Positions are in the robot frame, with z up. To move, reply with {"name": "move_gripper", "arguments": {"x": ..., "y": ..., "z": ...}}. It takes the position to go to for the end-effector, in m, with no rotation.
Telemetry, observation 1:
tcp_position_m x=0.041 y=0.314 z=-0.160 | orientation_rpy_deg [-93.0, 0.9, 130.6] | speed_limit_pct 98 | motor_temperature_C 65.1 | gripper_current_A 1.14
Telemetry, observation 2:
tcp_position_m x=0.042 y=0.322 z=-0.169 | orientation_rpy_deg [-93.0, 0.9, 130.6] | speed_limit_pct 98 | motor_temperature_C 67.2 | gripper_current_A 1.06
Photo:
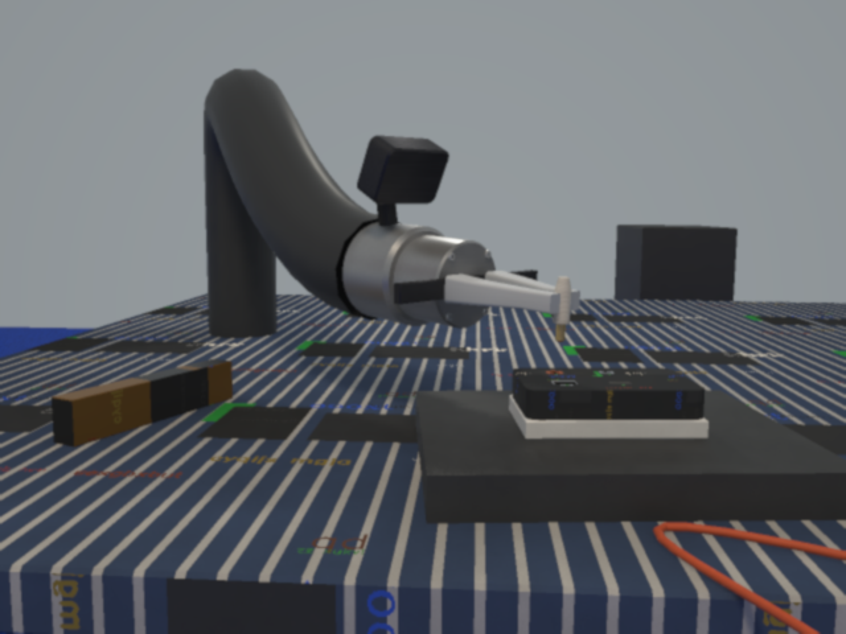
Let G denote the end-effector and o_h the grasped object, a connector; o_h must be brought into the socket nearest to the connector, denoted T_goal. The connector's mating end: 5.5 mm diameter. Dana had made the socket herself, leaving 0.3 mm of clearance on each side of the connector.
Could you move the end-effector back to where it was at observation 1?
{"name": "move_gripper", "arguments": {"x": 0.041, "y": 0.314, "z": -0.160}}

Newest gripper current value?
1.06 A

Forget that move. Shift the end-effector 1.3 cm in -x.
{"name": "move_gripper", "arguments": {"x": 0.029, "y": 0.322, "z": -0.169}}
